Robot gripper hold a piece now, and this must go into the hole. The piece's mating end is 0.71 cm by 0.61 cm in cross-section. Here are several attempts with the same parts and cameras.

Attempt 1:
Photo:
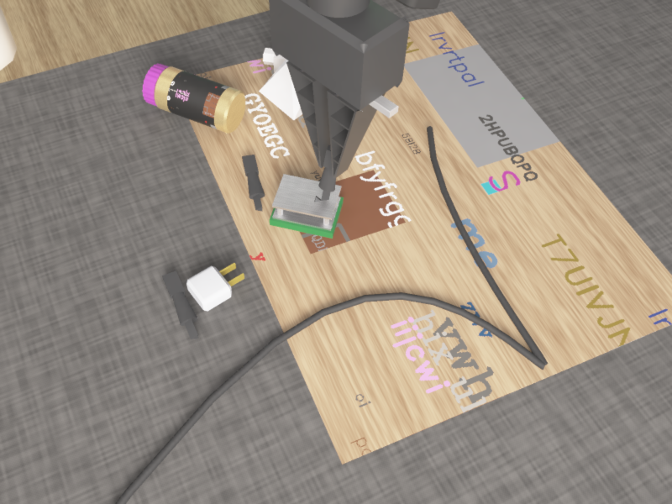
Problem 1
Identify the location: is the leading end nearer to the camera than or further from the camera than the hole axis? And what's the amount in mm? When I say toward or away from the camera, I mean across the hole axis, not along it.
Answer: 0.1 mm nearer

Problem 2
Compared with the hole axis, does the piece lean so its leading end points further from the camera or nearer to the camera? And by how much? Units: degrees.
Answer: 2 degrees further
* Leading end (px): (324, 198)
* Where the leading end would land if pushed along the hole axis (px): (324, 199)

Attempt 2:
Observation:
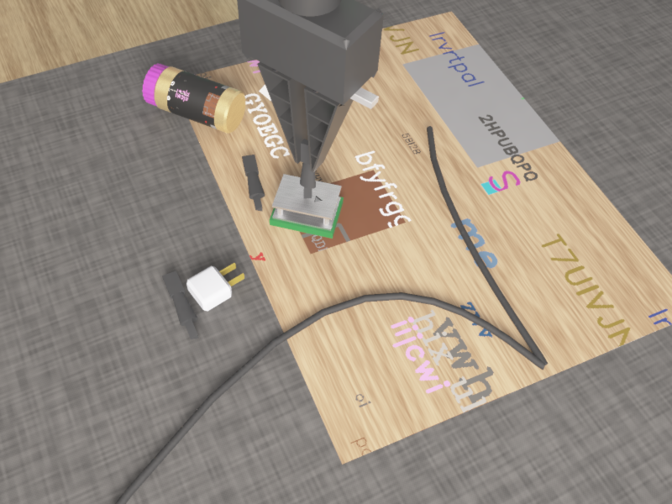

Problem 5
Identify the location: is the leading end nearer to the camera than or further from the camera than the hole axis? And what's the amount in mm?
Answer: 0.9 mm further

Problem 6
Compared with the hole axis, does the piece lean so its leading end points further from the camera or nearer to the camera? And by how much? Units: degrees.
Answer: 2 degrees nearer
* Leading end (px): (307, 196)
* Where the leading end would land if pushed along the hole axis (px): (307, 198)

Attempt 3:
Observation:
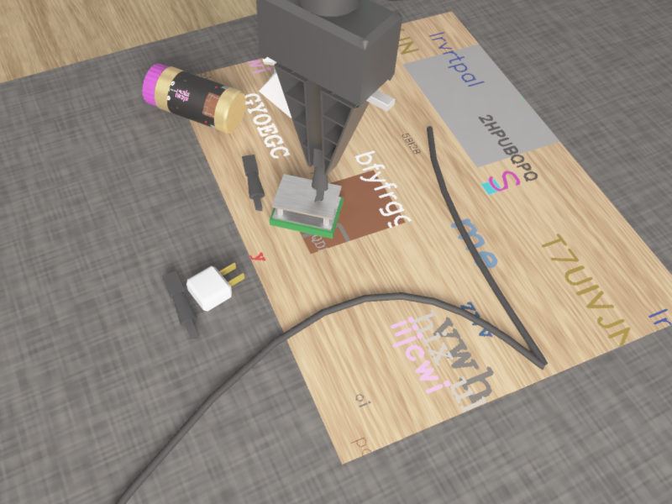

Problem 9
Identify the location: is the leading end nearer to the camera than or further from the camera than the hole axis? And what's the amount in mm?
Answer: 0.6 mm nearer

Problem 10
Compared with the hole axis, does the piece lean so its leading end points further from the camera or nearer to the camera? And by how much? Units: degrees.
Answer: 1 degree further
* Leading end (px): (319, 198)
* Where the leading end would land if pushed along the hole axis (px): (319, 200)

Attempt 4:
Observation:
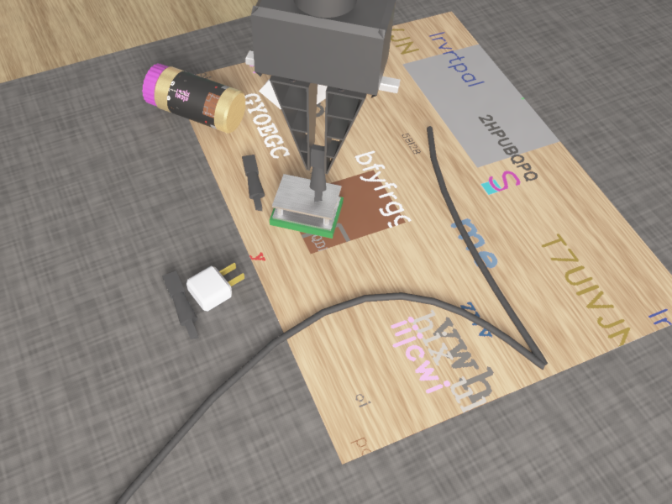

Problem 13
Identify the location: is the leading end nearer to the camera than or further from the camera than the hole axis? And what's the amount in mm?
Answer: 0.0 mm

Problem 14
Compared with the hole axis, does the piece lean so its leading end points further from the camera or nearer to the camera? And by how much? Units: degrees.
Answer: 0 degrees
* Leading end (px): (317, 199)
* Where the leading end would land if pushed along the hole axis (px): (317, 199)

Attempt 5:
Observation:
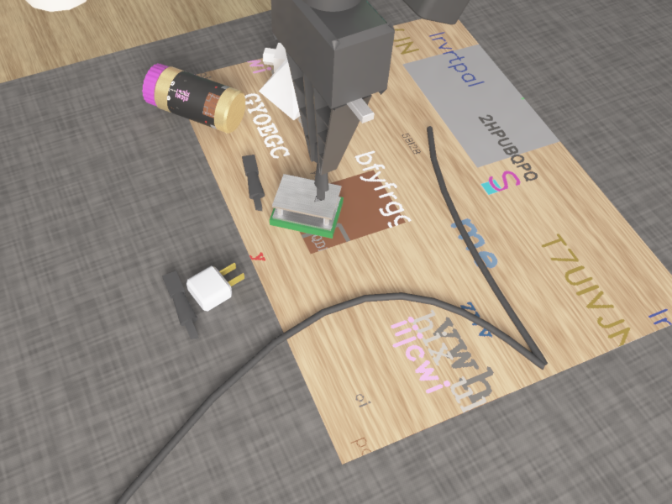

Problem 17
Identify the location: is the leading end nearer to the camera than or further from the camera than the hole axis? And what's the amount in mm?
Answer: 5.7 mm nearer

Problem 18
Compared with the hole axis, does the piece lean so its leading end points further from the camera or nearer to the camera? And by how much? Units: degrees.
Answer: 0 degrees
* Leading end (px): (321, 197)
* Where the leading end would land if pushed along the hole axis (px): (320, 204)

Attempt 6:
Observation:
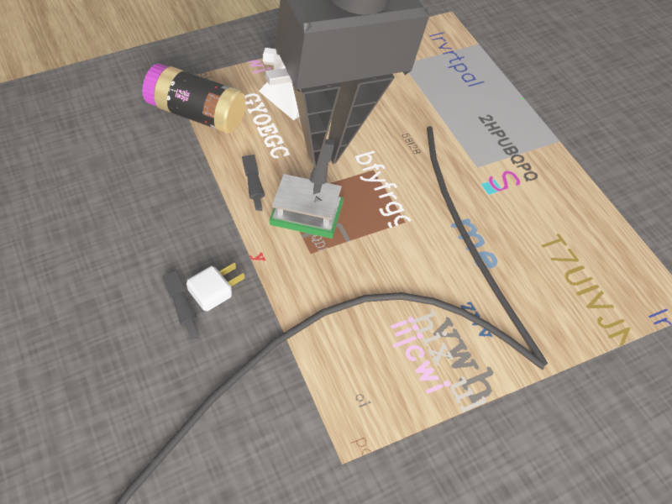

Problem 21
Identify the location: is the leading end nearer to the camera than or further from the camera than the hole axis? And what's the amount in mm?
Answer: 1.6 mm further

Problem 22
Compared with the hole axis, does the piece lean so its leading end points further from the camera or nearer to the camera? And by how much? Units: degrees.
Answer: 1 degree further
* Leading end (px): (315, 191)
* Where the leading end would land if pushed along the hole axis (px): (315, 197)

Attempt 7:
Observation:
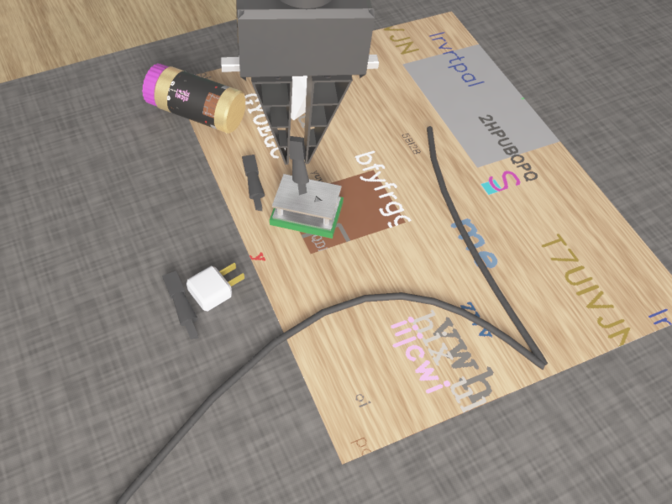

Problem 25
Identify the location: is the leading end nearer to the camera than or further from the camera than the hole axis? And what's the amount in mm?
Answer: 3.4 mm further

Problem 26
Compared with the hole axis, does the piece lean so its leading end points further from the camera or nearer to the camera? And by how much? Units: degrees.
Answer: 1 degree nearer
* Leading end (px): (302, 192)
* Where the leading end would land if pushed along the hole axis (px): (302, 195)

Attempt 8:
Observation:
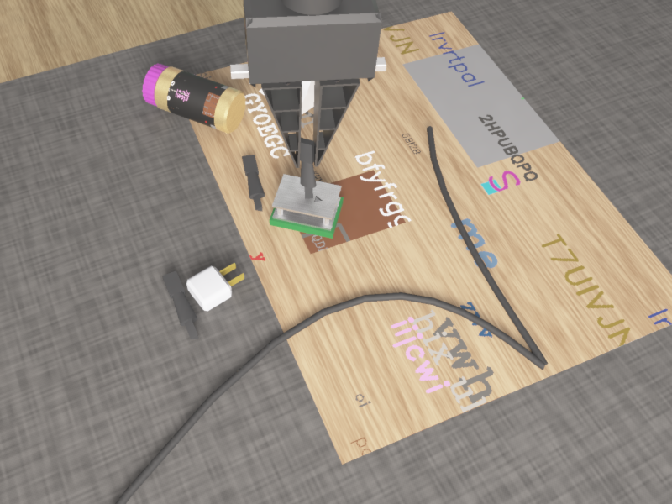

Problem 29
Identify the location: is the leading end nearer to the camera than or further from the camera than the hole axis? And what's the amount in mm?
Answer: 2.2 mm further

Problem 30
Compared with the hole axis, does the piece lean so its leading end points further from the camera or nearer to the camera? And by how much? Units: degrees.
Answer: 4 degrees nearer
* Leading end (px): (308, 196)
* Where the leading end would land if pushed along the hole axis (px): (308, 197)
